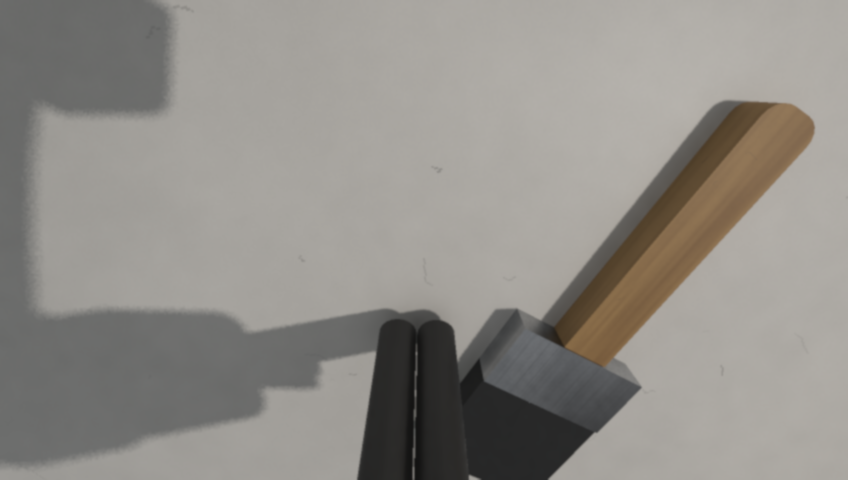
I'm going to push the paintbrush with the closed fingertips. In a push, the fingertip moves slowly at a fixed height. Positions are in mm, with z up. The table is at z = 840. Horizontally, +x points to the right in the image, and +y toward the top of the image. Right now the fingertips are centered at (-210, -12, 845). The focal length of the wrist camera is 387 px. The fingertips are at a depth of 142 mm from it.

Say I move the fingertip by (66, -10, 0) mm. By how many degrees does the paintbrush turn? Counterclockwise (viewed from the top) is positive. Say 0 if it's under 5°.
0

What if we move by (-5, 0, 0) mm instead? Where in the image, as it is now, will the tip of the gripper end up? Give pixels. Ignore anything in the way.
(402, 331)

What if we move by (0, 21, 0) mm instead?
(416, 281)

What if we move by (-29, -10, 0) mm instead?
(339, 354)

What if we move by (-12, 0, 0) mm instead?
(384, 331)

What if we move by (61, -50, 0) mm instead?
(563, 432)
